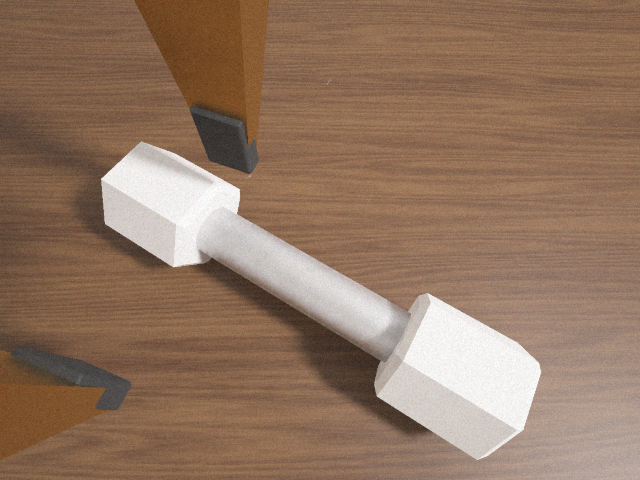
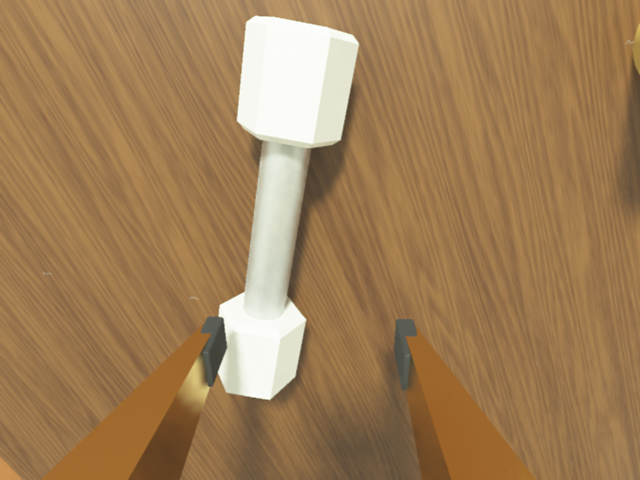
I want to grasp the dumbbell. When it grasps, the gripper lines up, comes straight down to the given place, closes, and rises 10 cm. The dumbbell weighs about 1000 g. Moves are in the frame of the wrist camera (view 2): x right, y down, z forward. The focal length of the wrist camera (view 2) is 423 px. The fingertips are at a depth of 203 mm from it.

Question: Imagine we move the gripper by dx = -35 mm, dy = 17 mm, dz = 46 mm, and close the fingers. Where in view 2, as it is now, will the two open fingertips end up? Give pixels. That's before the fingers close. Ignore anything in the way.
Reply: [184, 345] and [321, 347]

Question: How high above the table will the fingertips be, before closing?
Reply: 29 mm

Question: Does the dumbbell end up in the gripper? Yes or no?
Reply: No

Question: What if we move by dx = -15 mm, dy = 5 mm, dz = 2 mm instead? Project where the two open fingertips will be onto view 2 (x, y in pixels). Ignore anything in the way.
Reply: [196, 342] and [363, 344]

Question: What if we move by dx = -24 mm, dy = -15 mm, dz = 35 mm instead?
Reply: [197, 293] and [341, 294]

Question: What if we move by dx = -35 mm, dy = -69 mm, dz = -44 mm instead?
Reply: [106, 176] and [320, 176]

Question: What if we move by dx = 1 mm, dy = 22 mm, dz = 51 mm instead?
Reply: [246, 351] and [381, 353]

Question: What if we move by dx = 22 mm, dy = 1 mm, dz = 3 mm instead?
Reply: [271, 333] and [438, 335]

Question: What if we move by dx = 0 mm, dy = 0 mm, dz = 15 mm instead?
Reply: [232, 326] and [389, 328]

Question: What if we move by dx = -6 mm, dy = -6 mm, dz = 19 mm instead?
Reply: [223, 313] and [376, 315]
